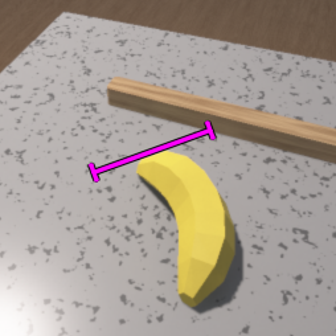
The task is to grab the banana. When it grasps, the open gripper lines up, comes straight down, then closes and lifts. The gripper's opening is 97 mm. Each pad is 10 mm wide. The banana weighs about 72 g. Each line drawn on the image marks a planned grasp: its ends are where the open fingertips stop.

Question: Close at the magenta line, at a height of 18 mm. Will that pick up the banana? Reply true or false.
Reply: false
